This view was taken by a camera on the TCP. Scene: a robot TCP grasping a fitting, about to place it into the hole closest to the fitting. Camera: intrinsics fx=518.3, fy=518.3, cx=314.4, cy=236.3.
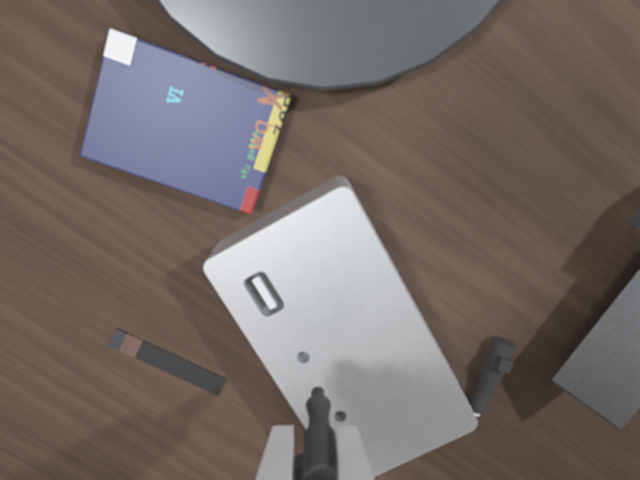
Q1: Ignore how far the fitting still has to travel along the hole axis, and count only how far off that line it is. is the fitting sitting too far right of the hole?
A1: yes
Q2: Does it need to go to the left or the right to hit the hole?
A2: left
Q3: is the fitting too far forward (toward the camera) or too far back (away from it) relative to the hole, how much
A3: too far forward, 1.3 mm
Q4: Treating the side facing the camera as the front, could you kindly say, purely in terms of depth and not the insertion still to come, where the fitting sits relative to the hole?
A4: In front of it
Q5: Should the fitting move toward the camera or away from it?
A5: away
